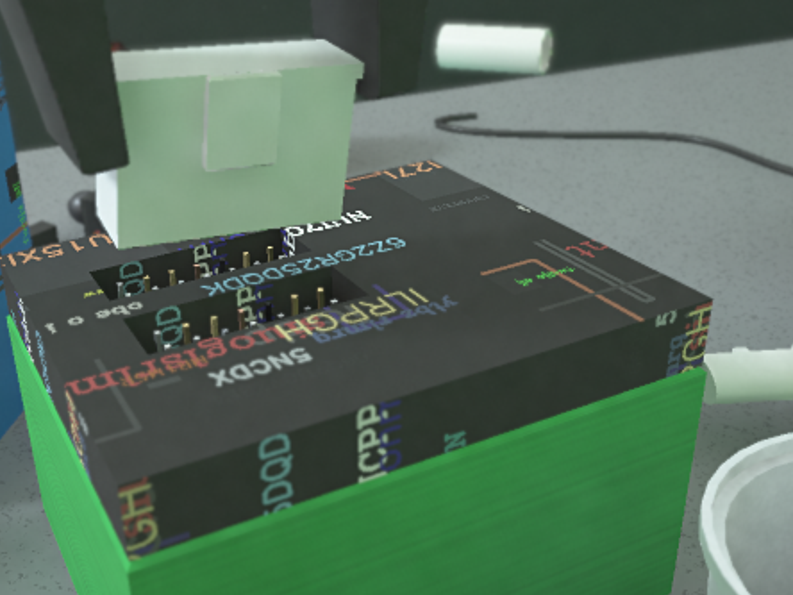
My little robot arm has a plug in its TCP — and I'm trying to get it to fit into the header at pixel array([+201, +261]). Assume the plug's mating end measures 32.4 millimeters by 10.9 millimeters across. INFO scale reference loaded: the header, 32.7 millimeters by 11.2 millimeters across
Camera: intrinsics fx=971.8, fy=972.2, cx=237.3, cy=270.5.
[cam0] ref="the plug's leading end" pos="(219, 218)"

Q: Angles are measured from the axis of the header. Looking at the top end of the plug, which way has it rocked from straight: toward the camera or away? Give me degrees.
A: Toward the camera, 3.9°

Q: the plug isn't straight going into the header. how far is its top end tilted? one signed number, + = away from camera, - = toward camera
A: -3.9°

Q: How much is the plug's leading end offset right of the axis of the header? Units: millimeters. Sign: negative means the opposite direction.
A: 3.3

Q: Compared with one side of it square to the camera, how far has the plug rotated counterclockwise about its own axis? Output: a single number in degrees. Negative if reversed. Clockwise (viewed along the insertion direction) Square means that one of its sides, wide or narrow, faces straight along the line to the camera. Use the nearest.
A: 21.4

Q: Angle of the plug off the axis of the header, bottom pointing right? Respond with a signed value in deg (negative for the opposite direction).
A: -6.4

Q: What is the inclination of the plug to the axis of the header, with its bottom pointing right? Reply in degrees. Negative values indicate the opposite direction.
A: -6.4

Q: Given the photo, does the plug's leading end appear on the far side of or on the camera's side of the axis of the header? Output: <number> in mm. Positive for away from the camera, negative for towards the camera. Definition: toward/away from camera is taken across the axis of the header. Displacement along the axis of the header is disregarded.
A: -9.8

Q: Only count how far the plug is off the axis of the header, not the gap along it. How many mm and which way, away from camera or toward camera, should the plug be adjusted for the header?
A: 9.8 mm away from the camera.

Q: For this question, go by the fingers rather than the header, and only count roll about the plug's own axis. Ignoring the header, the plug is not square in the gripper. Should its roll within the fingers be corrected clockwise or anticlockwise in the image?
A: Anticlockwise

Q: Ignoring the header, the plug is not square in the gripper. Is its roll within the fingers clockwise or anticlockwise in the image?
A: Clockwise

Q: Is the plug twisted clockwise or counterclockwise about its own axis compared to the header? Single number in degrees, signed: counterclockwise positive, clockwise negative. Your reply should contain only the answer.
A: -2.1

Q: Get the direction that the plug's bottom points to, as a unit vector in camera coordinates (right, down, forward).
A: [-0.05, 0.87, 0.49]

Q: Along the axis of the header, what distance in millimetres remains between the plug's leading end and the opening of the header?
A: 10.9 mm

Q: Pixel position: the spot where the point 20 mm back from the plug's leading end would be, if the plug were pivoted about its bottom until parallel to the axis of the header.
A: (208, 77)

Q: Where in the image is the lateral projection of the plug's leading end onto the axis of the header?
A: (194, 195)

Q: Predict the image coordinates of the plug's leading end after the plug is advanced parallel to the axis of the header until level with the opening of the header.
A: (225, 287)
